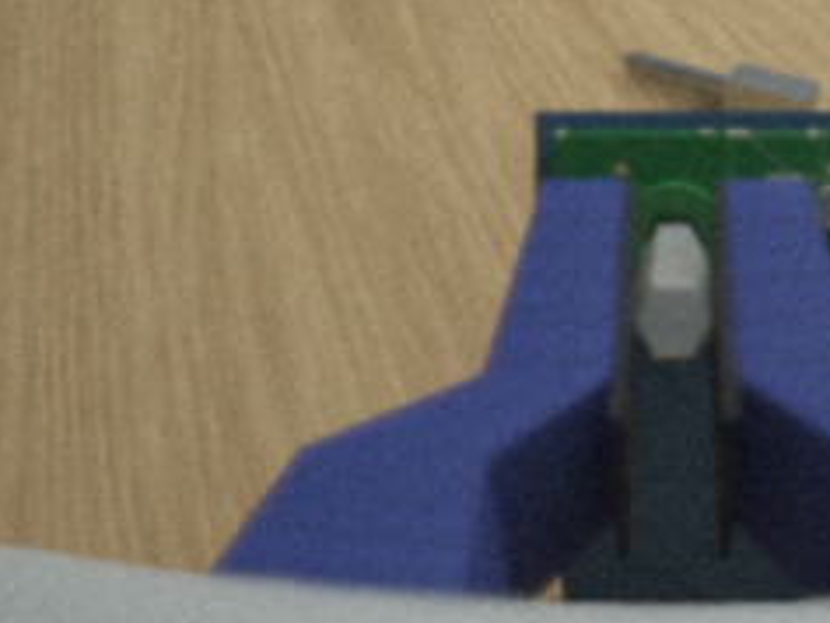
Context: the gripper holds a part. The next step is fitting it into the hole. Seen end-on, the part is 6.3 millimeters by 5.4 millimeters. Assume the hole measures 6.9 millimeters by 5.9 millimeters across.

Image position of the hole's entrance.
(673, 243)

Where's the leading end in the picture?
(673, 249)

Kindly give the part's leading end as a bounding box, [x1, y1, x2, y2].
[646, 225, 700, 274]

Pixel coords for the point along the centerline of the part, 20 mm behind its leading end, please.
(673, 271)

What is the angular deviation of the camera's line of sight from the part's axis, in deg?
5.8

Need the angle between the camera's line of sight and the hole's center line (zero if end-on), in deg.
5.4

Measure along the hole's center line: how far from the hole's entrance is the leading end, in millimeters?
Can't tell exactly when looking along the axis: about 1 to 16 mm. A look from the side would help.

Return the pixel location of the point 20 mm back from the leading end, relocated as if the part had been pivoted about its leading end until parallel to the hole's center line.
(673, 271)

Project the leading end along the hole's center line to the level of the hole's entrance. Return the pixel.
(673, 243)

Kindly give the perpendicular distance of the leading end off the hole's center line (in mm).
0
